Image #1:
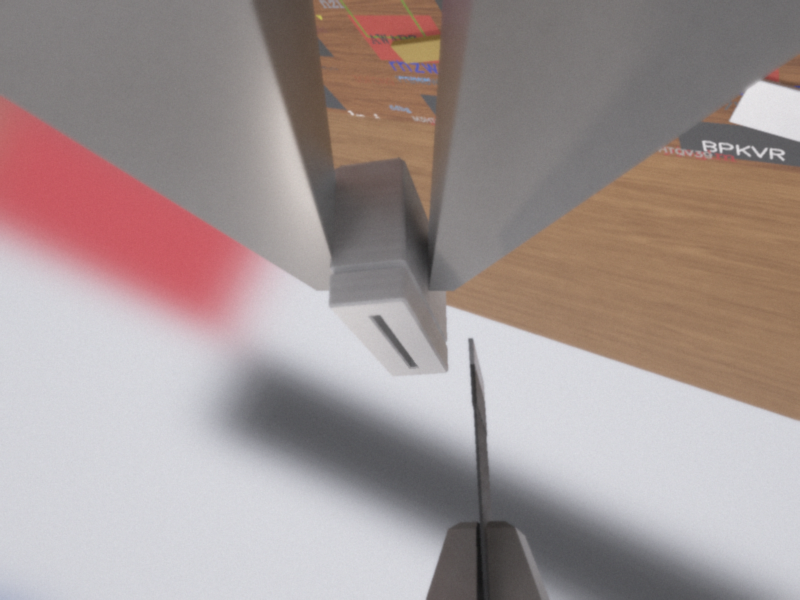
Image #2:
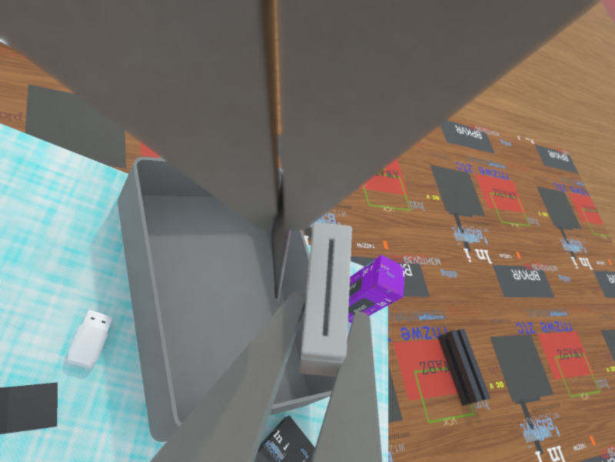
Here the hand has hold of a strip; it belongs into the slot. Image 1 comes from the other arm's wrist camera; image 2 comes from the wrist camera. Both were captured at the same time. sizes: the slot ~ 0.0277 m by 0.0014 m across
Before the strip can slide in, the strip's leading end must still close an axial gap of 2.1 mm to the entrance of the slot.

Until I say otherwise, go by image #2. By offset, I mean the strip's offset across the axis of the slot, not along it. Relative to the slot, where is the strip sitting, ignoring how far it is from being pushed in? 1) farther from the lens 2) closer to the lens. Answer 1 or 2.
1

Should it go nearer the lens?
Yes

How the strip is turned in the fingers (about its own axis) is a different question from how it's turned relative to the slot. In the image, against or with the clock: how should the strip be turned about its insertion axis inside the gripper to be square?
against the clock

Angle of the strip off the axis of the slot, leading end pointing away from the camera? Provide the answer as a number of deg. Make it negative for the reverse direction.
-1

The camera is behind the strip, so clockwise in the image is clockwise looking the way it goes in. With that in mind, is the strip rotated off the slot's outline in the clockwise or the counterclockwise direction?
It's rotated off in the clockwise direction.

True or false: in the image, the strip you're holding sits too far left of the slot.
True

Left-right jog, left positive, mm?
-12.3 mm
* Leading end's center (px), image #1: x=476, y=362
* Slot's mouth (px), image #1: x=397, y=345
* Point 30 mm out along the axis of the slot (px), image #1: x=397, y=540
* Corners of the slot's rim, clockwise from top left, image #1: x=370, y=316, x=379, y=315, x=418, y=368, x=410, y=368
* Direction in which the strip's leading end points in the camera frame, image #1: [-0.02, -0.93, 0.37]
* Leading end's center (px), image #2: x=284, y=256
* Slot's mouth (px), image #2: x=328, y=284
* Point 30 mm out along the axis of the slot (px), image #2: x=339, y=231
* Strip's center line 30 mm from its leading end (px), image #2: x=283, y=195
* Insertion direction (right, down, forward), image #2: [-0.04, 0.47, 0.88]
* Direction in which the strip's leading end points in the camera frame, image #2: [-0.03, 0.49, 0.87]
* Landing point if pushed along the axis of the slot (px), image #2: x=284, y=260
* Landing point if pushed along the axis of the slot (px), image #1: x=476, y=350

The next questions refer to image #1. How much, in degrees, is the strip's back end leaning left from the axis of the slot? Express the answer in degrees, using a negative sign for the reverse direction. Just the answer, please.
-1
